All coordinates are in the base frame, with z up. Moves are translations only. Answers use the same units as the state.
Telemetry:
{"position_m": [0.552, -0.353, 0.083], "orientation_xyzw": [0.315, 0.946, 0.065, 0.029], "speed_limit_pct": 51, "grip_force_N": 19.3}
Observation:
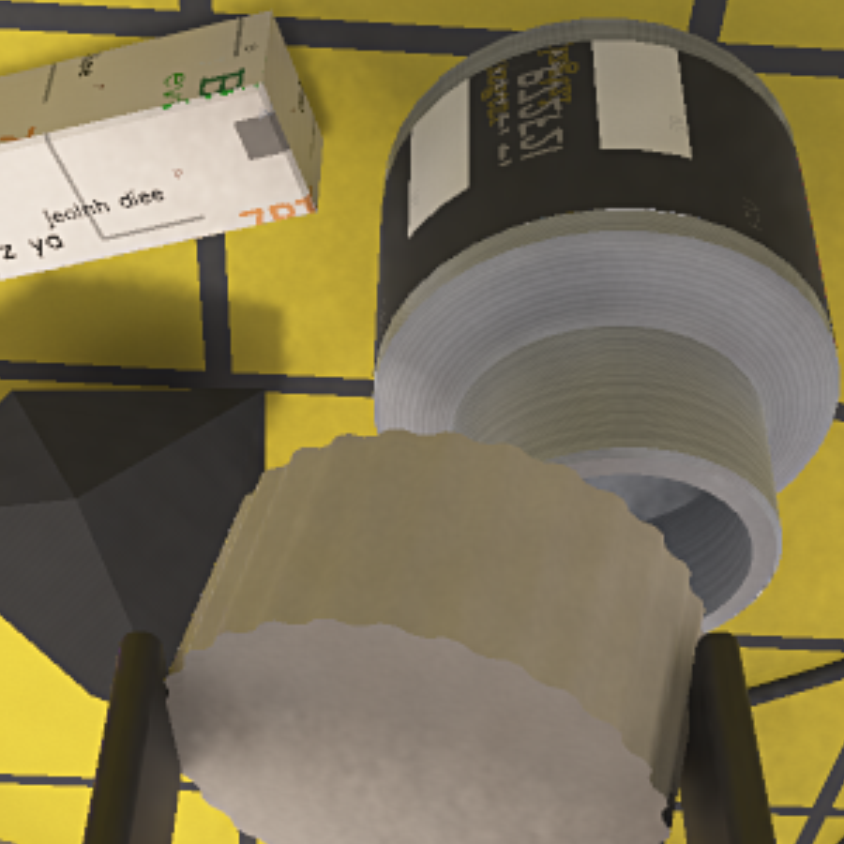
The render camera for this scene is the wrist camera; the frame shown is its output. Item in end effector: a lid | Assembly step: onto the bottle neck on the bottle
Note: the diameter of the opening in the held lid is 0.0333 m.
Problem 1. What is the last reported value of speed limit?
51%

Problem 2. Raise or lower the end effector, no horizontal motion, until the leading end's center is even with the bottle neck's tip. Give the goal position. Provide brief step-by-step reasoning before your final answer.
Now at [0.552, -0.353, 0.083]
Move by [0.000, 0.000, -0.019]
x: 0.552 + 0.000 = 0.552
y: -0.353 + 0.000 = -0.353
z: 0.083 - 0.019 = 0.064
Answer: [0.552, -0.353, 0.064]
